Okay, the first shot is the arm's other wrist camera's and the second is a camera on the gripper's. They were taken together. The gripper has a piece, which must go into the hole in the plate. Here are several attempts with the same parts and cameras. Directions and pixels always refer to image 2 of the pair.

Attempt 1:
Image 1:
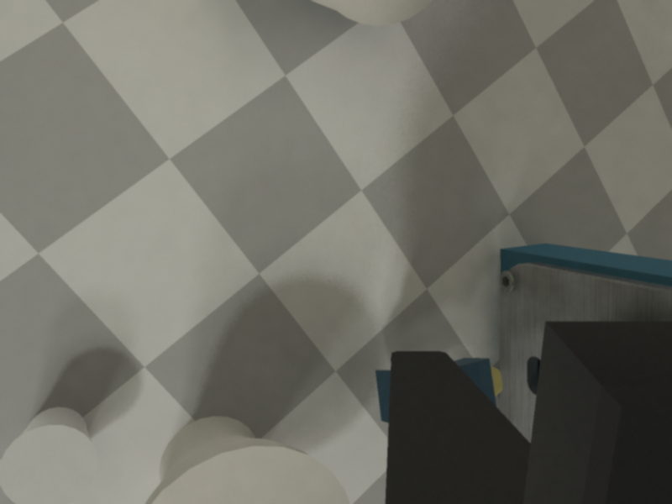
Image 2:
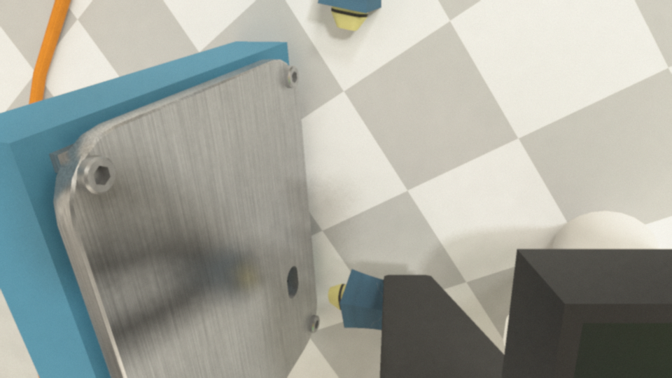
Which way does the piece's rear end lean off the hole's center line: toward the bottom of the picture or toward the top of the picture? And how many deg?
Up, 1°

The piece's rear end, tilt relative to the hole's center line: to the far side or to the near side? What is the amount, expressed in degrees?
Far side, 4°

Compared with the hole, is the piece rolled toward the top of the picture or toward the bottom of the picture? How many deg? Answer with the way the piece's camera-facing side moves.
Down, 17°

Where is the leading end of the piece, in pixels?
[330, 294]

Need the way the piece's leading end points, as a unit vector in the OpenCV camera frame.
[-0.95, -0.12, 0.29]

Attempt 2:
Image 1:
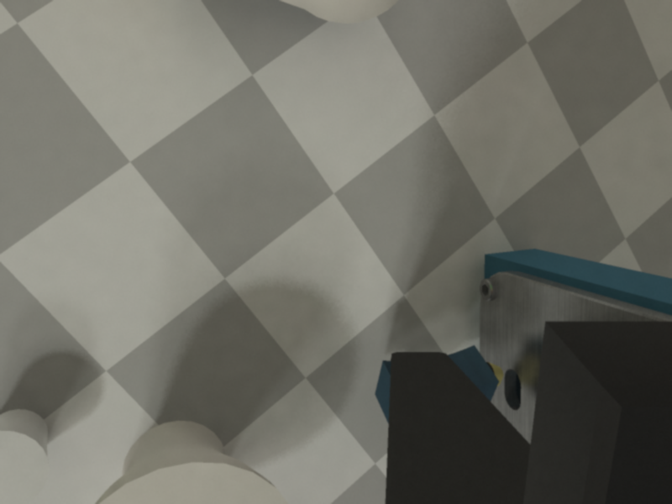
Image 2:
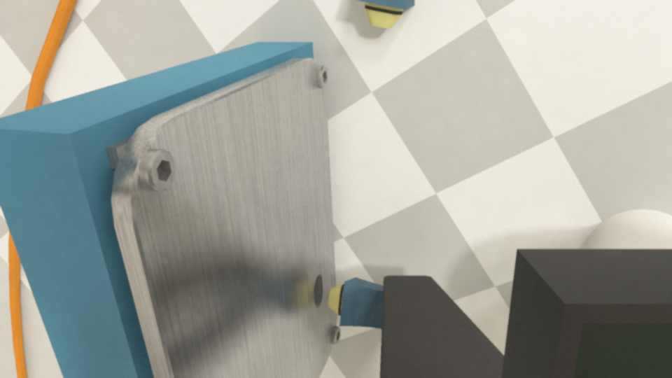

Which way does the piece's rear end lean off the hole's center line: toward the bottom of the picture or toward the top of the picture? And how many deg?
0°

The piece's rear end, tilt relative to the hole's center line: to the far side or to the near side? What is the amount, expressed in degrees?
0°

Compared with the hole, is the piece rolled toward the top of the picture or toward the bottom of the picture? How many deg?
Up, 28°

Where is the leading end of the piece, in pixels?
[330, 297]

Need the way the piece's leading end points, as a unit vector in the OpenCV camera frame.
[-0.95, -0.09, 0.31]

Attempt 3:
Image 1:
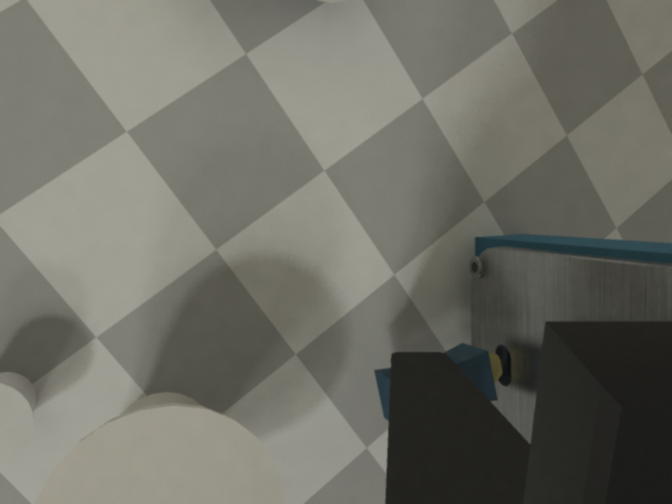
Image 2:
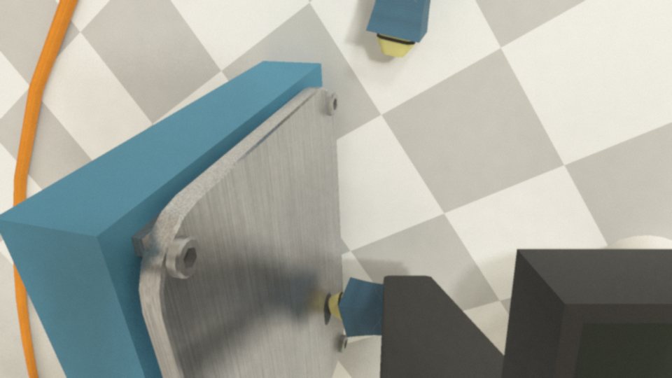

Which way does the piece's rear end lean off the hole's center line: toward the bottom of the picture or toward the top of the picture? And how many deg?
Up, 6°

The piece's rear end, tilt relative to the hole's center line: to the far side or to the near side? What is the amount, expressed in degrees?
Near side, 7°

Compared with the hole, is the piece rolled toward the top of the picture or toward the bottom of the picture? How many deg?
Down, 4°

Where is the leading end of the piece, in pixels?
[331, 305]

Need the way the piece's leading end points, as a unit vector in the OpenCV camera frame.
[-0.93, 0.01, 0.37]
